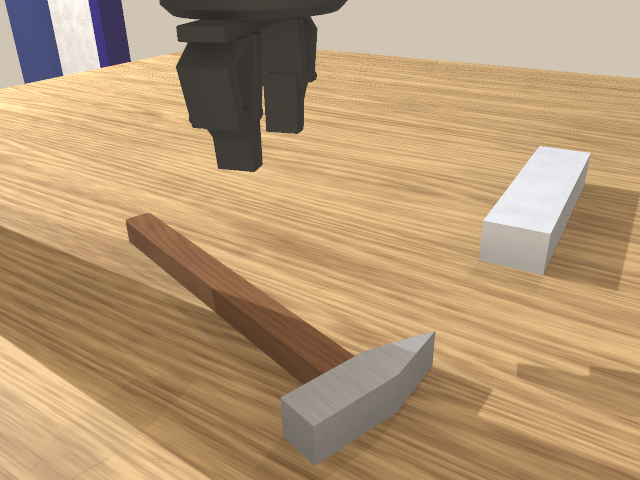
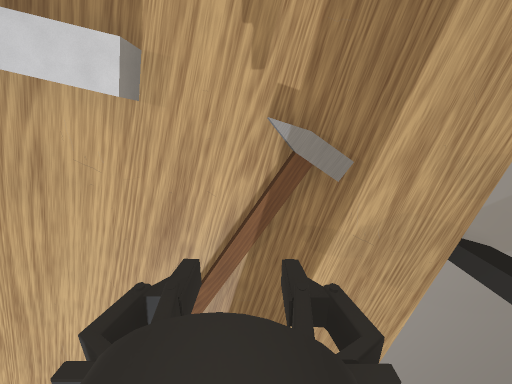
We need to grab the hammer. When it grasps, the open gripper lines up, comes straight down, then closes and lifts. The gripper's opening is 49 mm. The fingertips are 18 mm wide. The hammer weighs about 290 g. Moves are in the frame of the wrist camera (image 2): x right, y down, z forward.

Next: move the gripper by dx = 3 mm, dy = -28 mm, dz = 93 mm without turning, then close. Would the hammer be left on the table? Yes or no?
Yes
